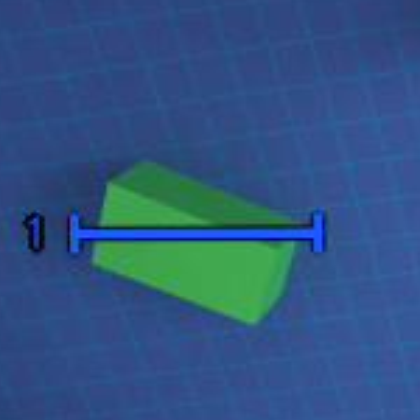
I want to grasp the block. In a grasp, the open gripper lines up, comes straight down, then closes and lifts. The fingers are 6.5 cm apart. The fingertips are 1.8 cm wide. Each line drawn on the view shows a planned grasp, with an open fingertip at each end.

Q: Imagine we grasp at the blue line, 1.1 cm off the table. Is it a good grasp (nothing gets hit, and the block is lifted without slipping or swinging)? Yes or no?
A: Yes
